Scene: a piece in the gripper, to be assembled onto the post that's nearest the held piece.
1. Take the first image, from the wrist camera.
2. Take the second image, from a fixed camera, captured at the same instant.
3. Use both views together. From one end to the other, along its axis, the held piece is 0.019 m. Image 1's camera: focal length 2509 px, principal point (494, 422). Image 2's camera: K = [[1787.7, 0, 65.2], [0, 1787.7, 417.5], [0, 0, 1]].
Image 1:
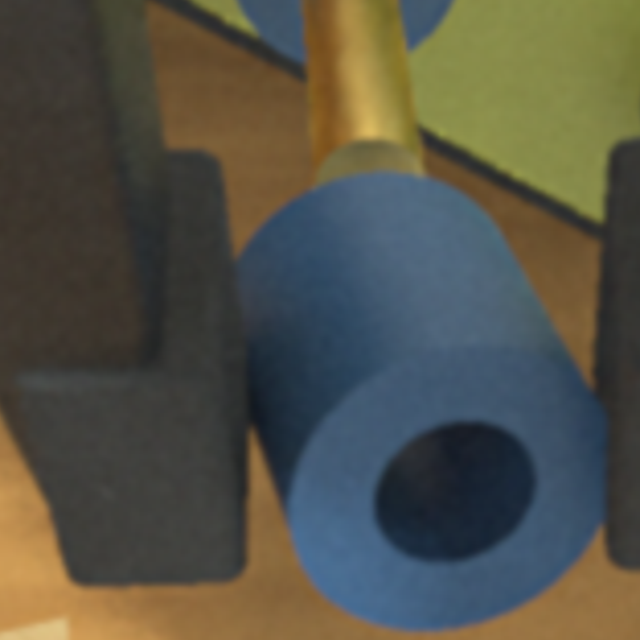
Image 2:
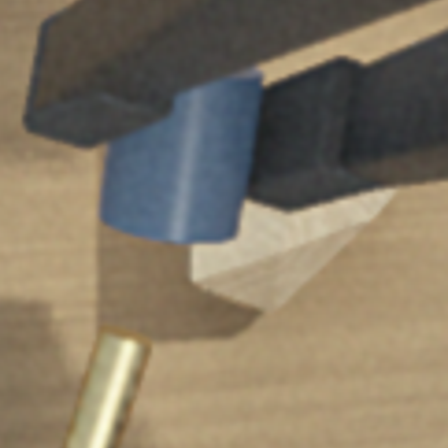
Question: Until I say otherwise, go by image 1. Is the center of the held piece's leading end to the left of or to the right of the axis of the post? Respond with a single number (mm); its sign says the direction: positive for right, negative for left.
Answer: -0.8
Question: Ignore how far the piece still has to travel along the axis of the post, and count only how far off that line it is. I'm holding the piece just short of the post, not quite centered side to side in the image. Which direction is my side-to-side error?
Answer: Leftward.
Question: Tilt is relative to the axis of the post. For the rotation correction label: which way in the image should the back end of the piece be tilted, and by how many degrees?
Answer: Left, 10°
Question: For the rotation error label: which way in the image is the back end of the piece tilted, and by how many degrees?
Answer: Right, 10°
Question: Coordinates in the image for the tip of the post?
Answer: (370, 188)
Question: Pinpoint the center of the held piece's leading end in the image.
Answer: (368, 306)
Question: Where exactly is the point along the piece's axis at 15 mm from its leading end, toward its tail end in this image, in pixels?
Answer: (436, 451)
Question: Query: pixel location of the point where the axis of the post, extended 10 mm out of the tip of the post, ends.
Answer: (379, 272)
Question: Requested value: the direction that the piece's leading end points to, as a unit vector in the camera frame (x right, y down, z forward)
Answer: [-0.27, -0.52, 0.81]
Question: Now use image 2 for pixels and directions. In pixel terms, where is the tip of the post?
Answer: (126, 335)
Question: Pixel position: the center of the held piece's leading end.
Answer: (167, 226)
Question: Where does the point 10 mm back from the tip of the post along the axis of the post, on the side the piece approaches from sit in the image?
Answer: (152, 254)
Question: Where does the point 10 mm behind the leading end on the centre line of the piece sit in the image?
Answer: (180, 141)
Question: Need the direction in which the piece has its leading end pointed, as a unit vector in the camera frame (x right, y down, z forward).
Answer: [-0.12, 0.93, 0.33]
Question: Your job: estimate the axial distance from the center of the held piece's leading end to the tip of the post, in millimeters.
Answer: 13.7 mm
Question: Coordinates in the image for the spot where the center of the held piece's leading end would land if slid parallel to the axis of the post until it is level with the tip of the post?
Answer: (133, 336)
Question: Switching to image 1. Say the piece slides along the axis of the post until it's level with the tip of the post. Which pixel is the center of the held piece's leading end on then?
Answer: (356, 189)
